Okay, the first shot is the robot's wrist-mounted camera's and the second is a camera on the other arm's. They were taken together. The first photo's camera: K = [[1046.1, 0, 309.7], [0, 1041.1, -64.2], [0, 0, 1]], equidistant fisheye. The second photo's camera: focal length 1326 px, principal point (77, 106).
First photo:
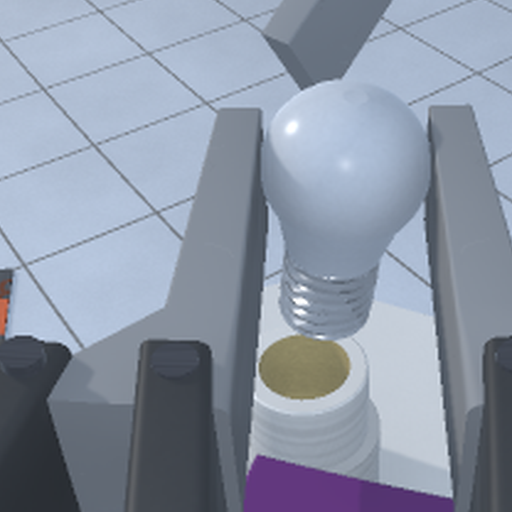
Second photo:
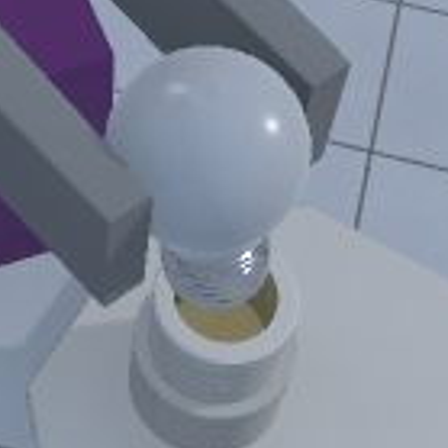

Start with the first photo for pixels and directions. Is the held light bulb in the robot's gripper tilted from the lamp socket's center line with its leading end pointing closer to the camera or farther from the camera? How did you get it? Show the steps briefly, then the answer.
Leading end at (324, 308)
30 mm back along its center line: (346, 157)
If it were straight, that would be at (319, 148)
The difference has a component of 8.5 px closer to the camera
At about 4.37 px/mm, that's 8.5 / 4.37 = 1.9 mm
Its top leans asin(1.9 / 30) = 4° that way, so its leading end points farther from the camera
Answer: farther

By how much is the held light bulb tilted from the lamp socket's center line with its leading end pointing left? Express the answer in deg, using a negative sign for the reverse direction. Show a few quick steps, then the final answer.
Leading end at (324, 308)
30 mm back along its center line: (346, 157)
If it were straight, that would be at (319, 148)
The difference has a component of 26.3 px right
At about 7.57 px/mm, that's 26.3 / 7.57 = 3.5 mm
Its top leans asin(3.5 / 30) = 7° that way, so its leading end points left
Answer: 7

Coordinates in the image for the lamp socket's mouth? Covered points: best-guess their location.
(304, 366)

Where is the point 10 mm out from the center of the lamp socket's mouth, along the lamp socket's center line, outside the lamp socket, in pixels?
(302, 322)

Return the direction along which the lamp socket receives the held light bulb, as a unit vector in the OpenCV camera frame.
[0.03, 0.91, 0.40]

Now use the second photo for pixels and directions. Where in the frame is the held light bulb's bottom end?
(215, 262)

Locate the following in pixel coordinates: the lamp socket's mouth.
(225, 294)

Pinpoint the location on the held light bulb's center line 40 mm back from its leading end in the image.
(202, 94)

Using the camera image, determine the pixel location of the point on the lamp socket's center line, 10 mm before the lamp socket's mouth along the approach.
(233, 260)

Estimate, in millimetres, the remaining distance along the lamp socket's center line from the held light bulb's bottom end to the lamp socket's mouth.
13.2 mm

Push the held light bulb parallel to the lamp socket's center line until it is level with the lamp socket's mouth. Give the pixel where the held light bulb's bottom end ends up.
(206, 306)

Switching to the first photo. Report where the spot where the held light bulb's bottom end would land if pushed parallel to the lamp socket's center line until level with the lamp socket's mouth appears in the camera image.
(326, 366)
